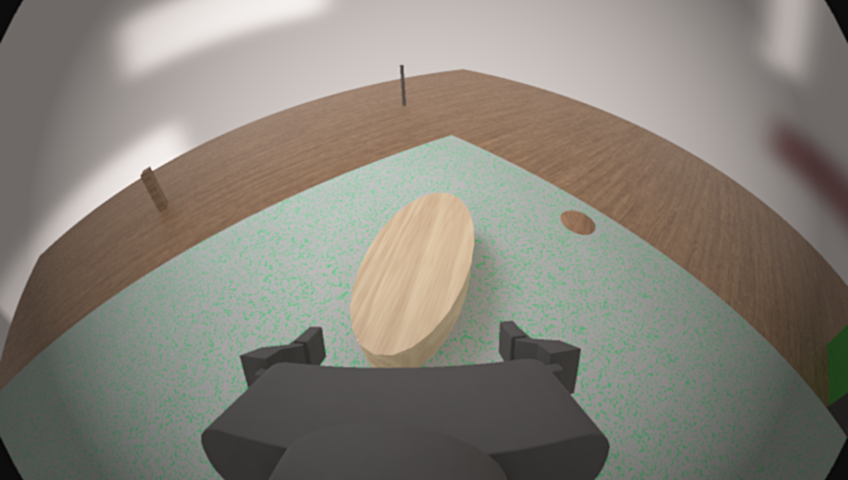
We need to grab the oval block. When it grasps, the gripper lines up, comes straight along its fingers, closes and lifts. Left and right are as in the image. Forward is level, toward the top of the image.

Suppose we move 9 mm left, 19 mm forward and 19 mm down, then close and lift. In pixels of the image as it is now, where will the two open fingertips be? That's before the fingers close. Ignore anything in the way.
[326, 329] and [475, 326]

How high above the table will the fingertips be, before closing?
44 mm

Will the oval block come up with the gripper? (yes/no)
no
